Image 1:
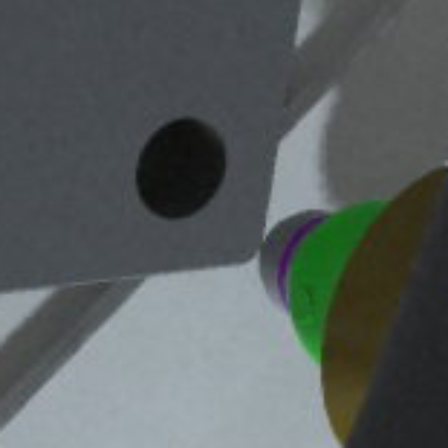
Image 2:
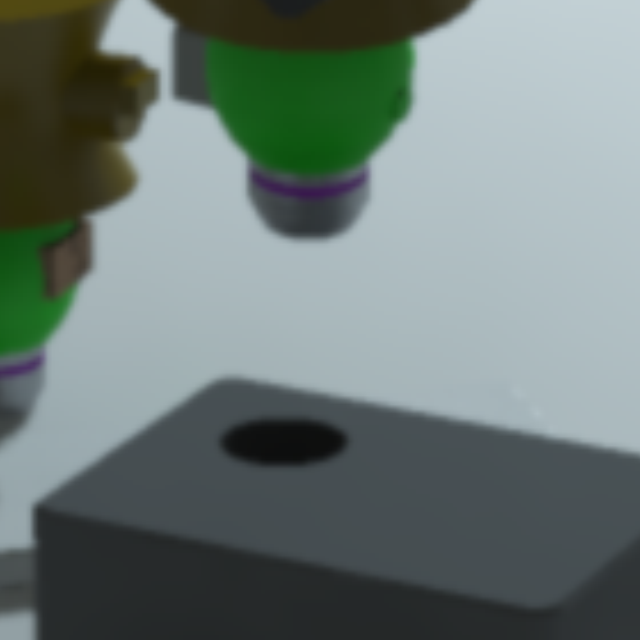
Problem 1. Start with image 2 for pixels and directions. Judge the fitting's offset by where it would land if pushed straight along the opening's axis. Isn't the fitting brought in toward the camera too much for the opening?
No
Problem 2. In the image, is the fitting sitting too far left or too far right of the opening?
Right
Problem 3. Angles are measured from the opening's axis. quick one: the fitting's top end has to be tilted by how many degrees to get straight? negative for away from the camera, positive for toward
-7.6°
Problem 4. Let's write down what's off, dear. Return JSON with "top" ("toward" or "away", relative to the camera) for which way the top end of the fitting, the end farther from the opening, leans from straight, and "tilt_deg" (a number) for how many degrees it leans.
{"top": "toward", "tilt_deg": 7.6}
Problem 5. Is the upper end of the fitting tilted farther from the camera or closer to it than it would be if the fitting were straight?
closer
